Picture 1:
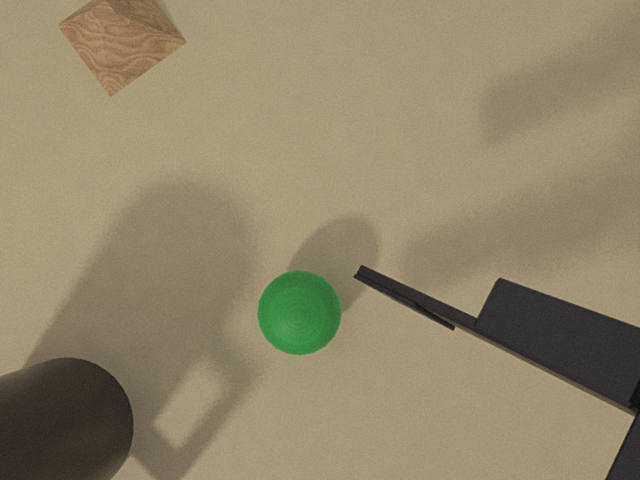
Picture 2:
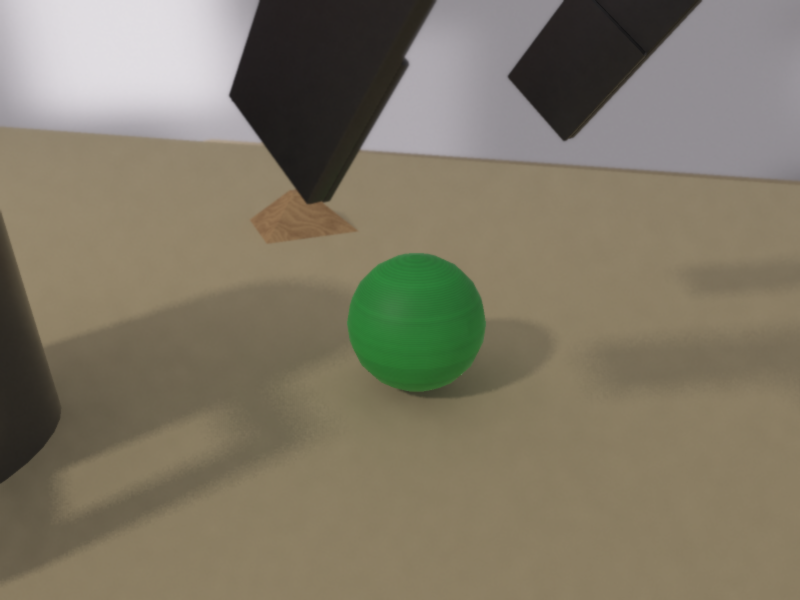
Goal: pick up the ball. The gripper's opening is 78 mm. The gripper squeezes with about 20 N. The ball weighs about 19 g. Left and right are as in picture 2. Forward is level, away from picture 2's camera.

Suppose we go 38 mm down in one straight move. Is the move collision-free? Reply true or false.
true
